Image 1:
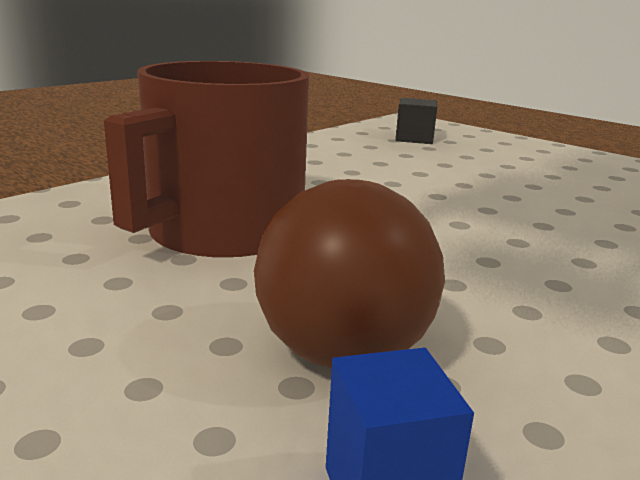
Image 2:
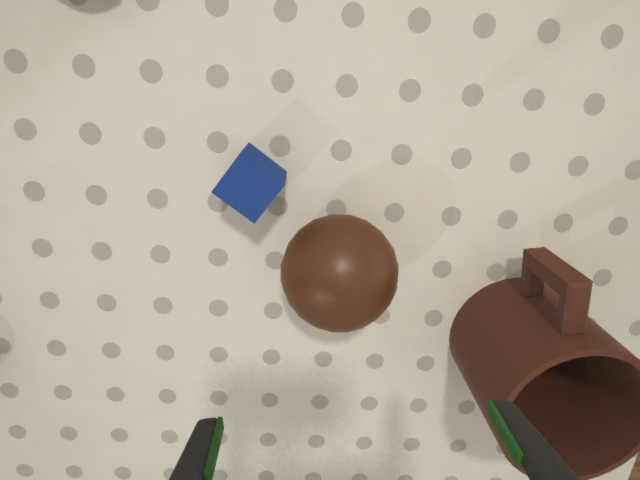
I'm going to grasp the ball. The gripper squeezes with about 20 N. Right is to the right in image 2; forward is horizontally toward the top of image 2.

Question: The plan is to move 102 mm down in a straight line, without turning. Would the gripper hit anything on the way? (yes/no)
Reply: no
